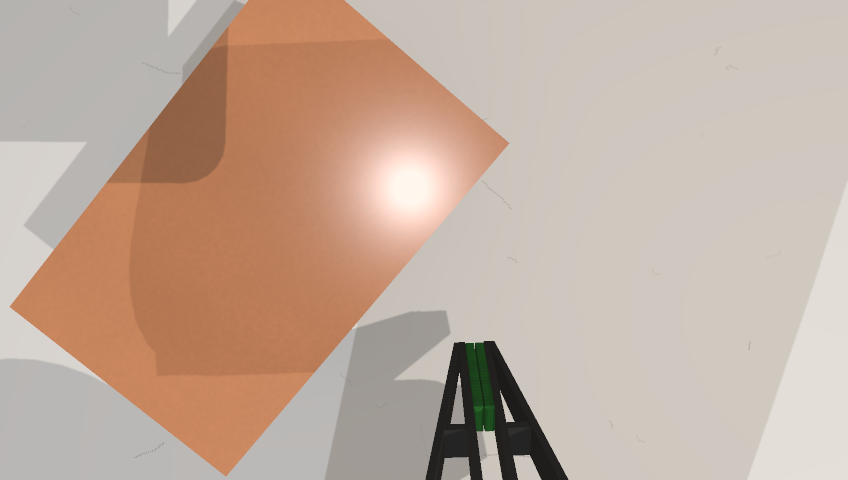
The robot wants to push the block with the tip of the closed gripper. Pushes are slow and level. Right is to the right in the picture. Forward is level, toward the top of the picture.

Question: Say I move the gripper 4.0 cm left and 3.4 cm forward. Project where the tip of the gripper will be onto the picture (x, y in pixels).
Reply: (309, 217)

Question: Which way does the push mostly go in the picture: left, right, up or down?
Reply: left

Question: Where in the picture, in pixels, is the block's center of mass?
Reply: (297, 215)

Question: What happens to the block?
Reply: It slides along with almost no turn.
